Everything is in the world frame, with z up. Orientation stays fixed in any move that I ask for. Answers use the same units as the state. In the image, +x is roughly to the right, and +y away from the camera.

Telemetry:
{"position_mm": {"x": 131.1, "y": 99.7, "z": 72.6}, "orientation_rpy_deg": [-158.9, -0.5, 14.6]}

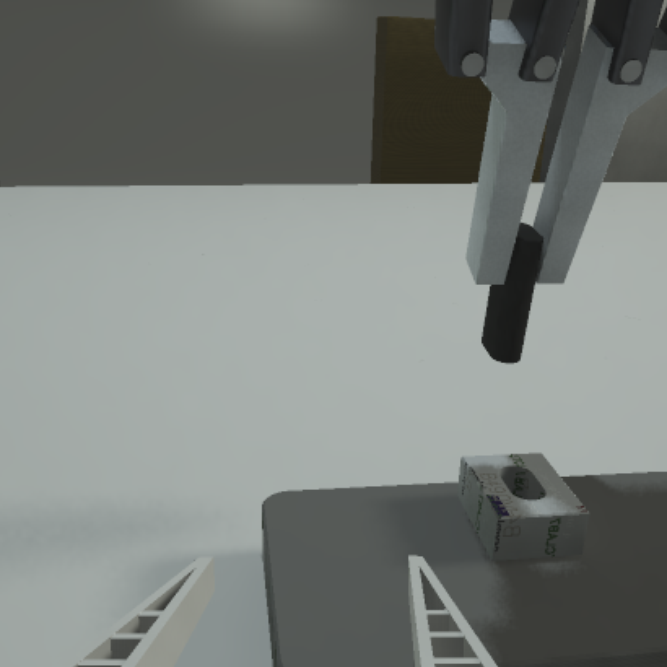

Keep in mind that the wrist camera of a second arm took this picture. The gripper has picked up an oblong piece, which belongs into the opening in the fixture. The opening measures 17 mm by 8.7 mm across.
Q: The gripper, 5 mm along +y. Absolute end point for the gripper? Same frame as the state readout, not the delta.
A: {"x": 131.1, "y": 104.7, "z": 72.6}
